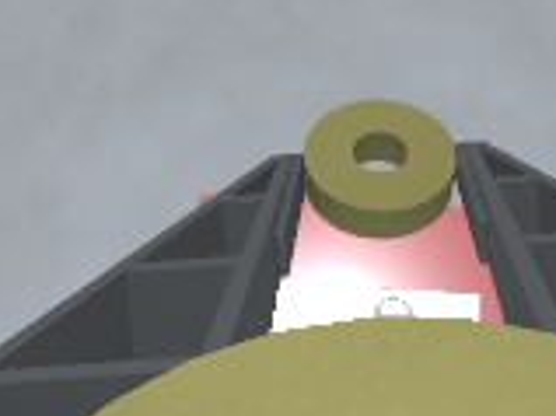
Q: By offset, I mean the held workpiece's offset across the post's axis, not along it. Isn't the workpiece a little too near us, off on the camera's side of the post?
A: No
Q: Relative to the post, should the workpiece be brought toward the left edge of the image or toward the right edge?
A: It should be brought toward the right edge.
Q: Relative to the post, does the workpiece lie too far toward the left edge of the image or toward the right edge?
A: It lies too far toward the left edge.
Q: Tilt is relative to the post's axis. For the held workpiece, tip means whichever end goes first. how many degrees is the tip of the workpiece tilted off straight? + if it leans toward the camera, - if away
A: +10°
